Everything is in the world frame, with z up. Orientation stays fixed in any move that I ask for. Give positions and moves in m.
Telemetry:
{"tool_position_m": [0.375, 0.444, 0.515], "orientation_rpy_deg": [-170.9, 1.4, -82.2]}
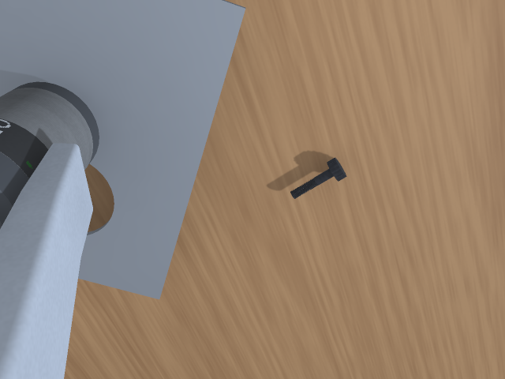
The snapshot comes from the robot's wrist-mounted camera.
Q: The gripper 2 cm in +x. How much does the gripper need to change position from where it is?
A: [0.020, 0.000, 0.000]

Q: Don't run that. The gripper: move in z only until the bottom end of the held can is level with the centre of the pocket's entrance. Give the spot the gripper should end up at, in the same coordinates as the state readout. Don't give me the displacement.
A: [0.375, 0.444, 0.513]
